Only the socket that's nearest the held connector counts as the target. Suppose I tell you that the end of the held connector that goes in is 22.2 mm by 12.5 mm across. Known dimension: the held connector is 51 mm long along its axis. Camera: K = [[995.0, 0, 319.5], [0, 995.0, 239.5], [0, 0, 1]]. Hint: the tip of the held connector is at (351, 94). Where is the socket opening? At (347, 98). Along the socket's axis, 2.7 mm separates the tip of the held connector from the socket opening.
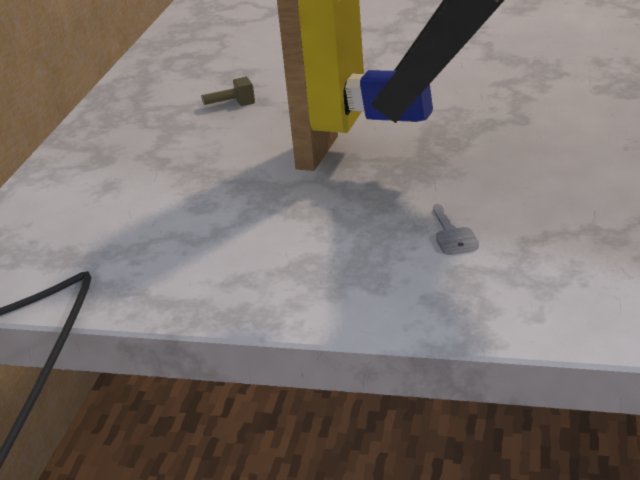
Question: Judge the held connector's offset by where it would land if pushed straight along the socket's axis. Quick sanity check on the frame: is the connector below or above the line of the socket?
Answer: Above
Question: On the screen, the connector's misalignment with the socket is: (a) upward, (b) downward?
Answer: (a) upward
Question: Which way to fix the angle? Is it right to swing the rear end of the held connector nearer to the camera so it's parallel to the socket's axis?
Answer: no
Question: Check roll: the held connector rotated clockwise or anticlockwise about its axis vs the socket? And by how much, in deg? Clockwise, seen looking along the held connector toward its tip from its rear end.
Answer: anticlockwise, 2°
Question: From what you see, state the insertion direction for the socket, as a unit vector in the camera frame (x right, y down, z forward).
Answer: [-0.94, -0.11, 0.32]
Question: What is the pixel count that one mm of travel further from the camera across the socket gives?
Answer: 0.5
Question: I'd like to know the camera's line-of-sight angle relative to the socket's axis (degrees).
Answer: 72°
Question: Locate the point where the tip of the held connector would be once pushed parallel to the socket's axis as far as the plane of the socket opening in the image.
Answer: (346, 93)
